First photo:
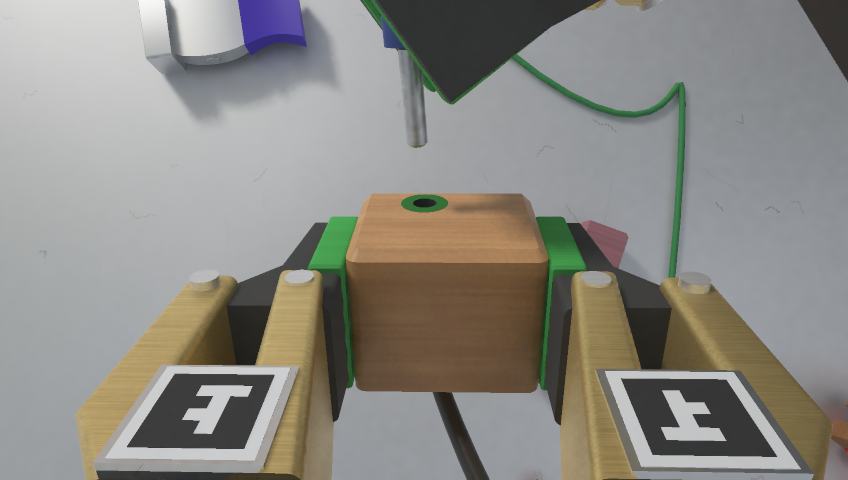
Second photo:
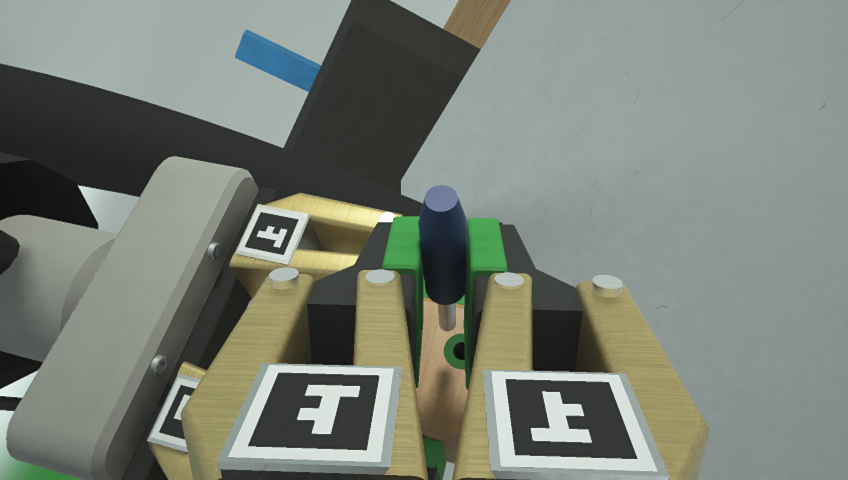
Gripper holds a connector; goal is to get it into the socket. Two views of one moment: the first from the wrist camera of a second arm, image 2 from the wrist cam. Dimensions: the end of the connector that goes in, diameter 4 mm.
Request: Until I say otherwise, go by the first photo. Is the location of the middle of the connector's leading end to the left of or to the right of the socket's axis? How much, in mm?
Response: Left, 1 mm
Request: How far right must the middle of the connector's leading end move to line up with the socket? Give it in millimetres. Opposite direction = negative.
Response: 1
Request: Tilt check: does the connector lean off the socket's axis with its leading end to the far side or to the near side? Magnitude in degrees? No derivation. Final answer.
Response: Near side, 1.3°
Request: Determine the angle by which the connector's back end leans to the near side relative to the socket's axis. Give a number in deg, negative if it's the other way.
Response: -1.3
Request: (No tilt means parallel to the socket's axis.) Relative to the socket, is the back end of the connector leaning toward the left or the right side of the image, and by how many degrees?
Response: Toward the left side, 3.7 degrees
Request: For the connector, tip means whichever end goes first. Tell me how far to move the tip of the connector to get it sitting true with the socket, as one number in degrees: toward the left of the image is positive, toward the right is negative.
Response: 3.7°
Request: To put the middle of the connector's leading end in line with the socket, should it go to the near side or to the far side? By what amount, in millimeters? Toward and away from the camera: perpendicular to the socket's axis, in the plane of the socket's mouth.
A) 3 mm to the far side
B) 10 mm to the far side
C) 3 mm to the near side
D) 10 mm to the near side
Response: A
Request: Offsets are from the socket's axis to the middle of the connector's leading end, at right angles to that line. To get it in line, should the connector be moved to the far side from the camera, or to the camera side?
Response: To the far side from the camera, 3 mm.
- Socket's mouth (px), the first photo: [424, 203]
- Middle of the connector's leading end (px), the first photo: [417, 145]
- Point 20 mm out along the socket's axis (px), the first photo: [423, 102]
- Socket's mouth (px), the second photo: [462, 351]
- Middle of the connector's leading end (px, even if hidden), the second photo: [447, 324]
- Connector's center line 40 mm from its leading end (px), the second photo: [442, 226]
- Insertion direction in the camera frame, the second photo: [0.09, 0.51, 0.86]
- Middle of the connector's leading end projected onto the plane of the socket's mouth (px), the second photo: [450, 344]
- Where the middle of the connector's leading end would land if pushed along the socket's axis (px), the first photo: [418, 209]
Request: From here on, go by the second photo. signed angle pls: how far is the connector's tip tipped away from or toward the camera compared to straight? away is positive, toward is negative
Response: -3.1°
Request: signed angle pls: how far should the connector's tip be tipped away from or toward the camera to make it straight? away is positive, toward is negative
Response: +3.1°
